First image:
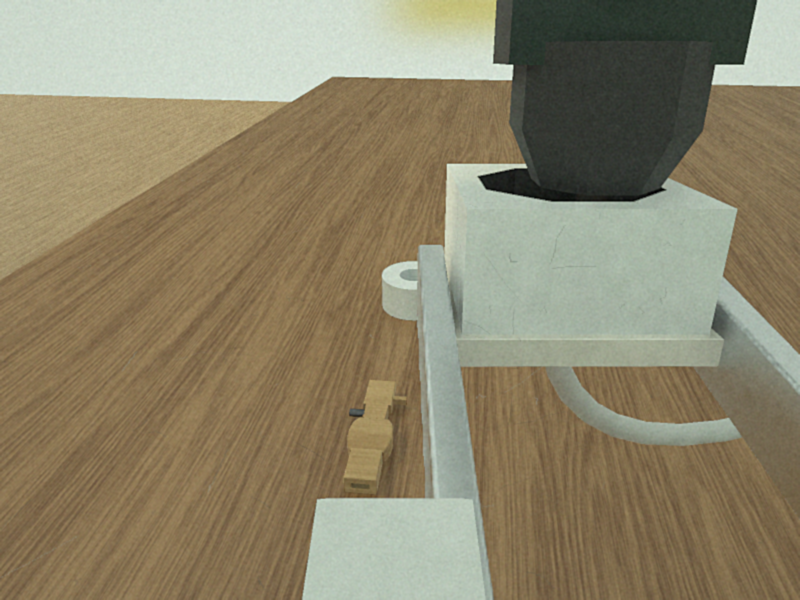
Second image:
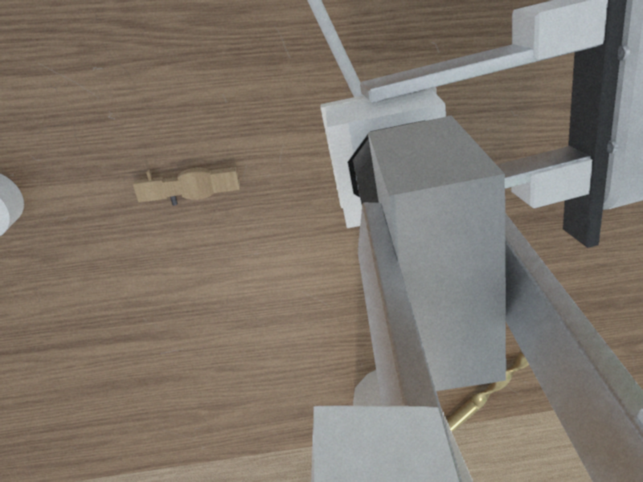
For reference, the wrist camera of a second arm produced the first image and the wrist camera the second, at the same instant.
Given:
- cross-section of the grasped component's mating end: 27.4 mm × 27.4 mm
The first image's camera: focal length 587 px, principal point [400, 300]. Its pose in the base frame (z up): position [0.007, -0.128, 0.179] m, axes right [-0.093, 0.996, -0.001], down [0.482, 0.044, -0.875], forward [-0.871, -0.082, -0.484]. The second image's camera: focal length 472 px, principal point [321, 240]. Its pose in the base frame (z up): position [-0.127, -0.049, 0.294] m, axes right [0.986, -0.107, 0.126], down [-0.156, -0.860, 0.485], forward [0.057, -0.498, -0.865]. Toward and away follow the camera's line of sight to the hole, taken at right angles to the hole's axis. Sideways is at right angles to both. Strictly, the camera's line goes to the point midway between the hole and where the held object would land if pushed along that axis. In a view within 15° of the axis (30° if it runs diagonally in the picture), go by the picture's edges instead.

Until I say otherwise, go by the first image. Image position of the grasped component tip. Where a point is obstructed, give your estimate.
[593, 182]
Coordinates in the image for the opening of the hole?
[566, 182]
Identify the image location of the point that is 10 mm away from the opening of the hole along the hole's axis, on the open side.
[573, 120]
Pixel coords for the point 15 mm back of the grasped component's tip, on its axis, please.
[605, 86]
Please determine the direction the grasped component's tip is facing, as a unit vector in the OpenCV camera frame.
[0.00, 0.92, 0.38]
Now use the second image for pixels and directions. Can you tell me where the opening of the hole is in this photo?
[392, 170]
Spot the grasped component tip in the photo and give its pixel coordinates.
[394, 158]
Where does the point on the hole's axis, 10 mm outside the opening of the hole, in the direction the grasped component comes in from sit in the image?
[397, 182]
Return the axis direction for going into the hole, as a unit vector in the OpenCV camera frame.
[-0.01, -0.51, 0.86]
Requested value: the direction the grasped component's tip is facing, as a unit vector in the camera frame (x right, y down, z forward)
[-0.02, -0.51, 0.86]
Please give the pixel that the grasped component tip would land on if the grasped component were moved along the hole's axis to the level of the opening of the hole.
[394, 158]
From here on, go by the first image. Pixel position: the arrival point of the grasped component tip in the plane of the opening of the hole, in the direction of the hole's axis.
[593, 184]
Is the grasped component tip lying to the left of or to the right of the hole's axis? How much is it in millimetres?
Right, 4.3 mm
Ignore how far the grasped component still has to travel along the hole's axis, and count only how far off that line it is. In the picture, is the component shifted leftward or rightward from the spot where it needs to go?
It's shifted rightward.
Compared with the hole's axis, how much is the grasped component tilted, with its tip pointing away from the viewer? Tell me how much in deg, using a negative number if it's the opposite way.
0
